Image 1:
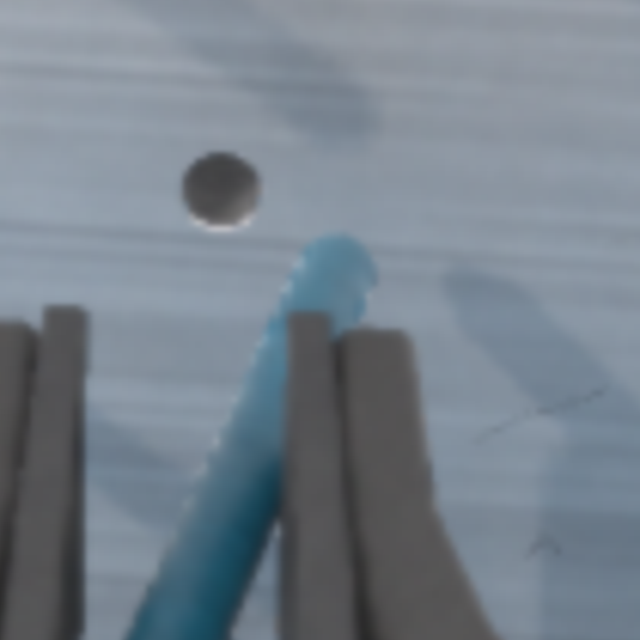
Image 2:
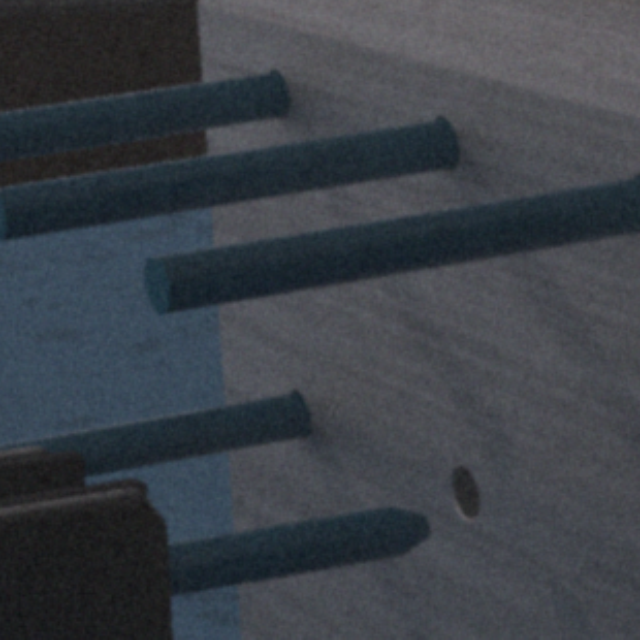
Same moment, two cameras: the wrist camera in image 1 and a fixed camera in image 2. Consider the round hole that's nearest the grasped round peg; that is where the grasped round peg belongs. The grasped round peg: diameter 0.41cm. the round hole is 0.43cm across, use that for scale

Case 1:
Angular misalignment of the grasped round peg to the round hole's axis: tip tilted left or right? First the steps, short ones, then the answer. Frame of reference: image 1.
Tip at [345, 250]
30 mm back along its center line: [218, 545]
If it were straight, that would be at [337, 534]
The difference has a component of 118.1 px left
At about 23.0 px/mm, that's 118.1 / 23.0 = 5.1 mm
Its tail end leans asin(5.1 / 30) = 10° that way, so its tip points right
So: right
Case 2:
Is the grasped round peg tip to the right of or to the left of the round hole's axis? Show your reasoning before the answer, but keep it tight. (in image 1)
Tip at [345, 250], round hole at [221, 191]
Gap along the axis ≈ 7.4 mm
Pushed straight in, it lands at [346, 194]
Its miss has a component of 125.6 px right
Scale that way ≈ 18.54 px/mm
Offset = 125.6 / 18.54 = 6.8 mm
So: right
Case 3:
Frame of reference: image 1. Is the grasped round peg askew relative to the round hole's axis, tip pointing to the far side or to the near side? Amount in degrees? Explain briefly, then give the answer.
Tip at [345, 250]
30 mm back along its center line: [218, 545]
If it were straight, that would be at [337, 534]
The difference has a component of 25.0 px to the far side
At about 20.02 px/mm, that's 25.0 / 20.02 = 1.2 mm
Its tail end leans asin(1.2 / 30) = 2° that way, so its tip points to the near side
So: near side, 2 degrees
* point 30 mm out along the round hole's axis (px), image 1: [190, 450]
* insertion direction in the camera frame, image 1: [0.05, -0.47, 0.88]
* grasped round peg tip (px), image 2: [425, 526]
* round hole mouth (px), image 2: [465, 493]
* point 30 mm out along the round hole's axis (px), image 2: [127, 557]
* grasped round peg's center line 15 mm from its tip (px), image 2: [242, 557]
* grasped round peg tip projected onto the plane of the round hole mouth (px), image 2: [508, 510]
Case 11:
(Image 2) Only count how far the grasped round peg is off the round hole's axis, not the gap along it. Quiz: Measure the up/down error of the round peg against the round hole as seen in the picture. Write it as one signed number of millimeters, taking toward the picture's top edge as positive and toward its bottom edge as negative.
-1.9 mm
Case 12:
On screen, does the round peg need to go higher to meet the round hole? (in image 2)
Yes
